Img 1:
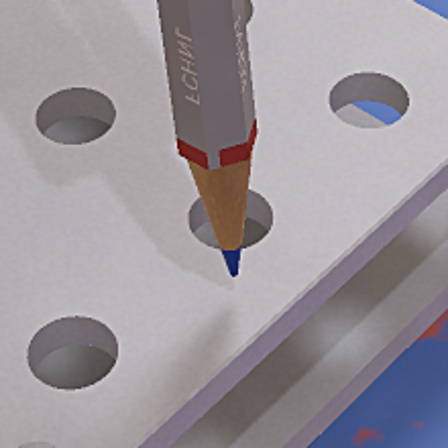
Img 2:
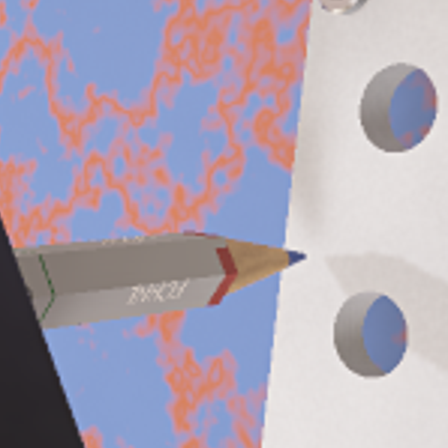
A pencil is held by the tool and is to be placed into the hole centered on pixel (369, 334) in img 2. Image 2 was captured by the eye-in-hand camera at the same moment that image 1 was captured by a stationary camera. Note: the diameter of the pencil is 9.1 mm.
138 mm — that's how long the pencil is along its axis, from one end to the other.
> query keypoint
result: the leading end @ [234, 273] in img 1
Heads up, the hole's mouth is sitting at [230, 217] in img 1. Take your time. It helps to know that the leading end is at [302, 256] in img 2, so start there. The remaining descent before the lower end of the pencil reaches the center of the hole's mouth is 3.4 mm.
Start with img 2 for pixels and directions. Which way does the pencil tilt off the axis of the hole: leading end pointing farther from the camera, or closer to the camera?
farther
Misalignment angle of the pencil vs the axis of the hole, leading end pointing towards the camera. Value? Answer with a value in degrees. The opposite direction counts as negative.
-7
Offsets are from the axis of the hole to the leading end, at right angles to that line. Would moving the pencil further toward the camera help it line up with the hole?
Yes
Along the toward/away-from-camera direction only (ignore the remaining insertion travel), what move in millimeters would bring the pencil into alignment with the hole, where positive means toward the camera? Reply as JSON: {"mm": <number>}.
{"mm": 7}
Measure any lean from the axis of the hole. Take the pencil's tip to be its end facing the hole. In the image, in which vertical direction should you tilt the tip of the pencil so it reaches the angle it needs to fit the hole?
Down
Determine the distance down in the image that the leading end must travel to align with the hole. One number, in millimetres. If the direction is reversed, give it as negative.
10
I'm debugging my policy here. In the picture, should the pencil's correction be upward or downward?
Downward
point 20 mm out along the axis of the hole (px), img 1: [226, 101]
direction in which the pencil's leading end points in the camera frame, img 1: [0.09, 0.80, 0.59]
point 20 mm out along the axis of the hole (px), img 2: [250, 340]
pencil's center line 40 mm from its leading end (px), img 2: [84, 282]
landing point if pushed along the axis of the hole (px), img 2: [321, 256]
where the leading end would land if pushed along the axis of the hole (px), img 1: [234, 292]
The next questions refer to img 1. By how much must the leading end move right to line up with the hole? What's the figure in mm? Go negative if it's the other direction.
0
